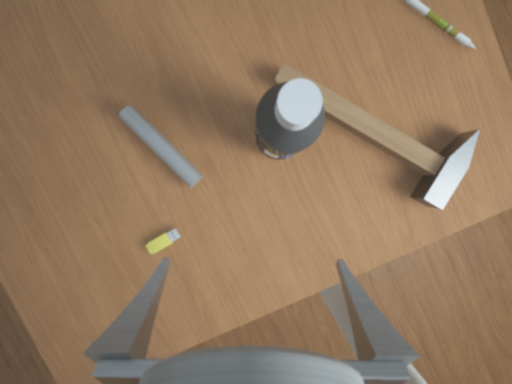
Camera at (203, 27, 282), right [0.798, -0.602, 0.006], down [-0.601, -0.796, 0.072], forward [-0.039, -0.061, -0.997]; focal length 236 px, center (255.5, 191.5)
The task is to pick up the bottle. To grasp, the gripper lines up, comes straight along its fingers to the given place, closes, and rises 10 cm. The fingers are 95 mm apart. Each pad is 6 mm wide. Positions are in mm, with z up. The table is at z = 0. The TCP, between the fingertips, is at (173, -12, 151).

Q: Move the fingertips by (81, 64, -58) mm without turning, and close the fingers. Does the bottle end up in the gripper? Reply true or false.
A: true

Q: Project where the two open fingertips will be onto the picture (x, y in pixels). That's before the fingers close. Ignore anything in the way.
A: (226, 108) and (347, 110)

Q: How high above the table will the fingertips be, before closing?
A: 93 mm
